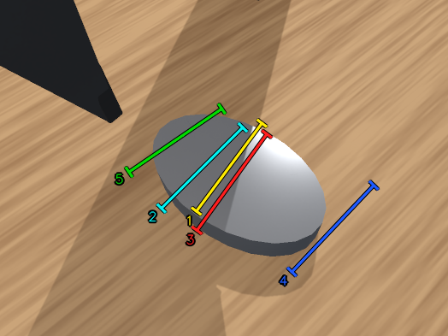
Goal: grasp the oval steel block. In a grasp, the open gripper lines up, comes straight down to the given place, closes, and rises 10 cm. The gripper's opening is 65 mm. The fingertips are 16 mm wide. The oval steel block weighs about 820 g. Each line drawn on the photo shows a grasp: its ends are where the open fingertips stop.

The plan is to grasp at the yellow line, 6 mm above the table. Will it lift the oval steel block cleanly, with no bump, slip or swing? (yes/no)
no
